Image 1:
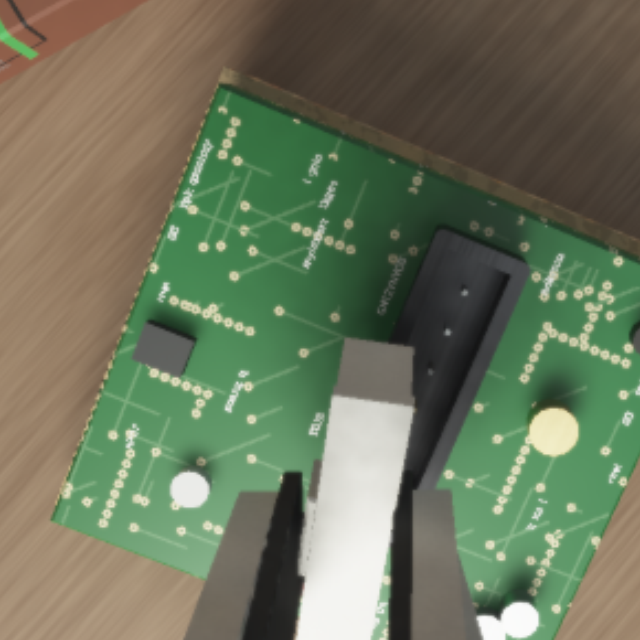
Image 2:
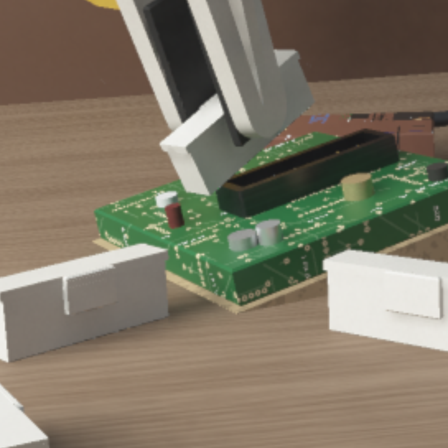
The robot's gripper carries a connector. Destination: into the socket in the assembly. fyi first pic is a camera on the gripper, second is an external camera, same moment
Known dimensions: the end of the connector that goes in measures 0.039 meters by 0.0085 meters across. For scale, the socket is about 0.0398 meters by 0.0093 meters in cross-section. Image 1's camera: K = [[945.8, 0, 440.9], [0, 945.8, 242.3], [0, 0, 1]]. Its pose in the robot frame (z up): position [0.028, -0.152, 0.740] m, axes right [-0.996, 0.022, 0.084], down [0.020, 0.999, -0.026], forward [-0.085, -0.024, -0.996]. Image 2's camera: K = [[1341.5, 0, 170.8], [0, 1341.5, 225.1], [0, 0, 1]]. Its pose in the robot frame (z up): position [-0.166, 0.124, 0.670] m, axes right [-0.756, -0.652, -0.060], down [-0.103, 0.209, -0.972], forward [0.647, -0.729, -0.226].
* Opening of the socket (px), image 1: (422, 394)
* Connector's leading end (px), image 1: (358, 468)
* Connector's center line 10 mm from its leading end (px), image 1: (352, 520)
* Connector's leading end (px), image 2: (252, 147)
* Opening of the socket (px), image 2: (304, 158)
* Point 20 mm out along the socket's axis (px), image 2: (288, 78)
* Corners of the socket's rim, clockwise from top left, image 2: (224, 181), (362, 131), (383, 136), (243, 187)
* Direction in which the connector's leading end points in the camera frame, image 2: [0.39, 0.79, 0.46]
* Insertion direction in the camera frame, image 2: [0.22, 0.93, 0.29]
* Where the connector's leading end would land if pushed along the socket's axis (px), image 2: (257, 169)
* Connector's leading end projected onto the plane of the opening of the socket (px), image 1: (361, 453)

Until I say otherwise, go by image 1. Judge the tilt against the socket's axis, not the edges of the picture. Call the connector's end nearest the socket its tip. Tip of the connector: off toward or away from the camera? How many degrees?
Toward, 16°

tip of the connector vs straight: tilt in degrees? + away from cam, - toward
-16°

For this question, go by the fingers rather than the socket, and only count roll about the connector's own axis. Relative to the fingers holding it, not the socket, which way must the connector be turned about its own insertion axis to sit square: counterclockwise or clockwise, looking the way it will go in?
Counterclockwise

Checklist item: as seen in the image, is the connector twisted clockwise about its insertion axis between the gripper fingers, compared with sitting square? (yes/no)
Yes

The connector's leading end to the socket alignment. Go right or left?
Right

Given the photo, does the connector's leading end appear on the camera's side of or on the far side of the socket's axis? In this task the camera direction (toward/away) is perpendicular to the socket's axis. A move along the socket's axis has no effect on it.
Far side

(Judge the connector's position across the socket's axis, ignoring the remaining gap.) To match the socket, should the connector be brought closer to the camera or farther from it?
Closer

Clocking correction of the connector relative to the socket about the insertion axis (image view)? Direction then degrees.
CW 13 deg
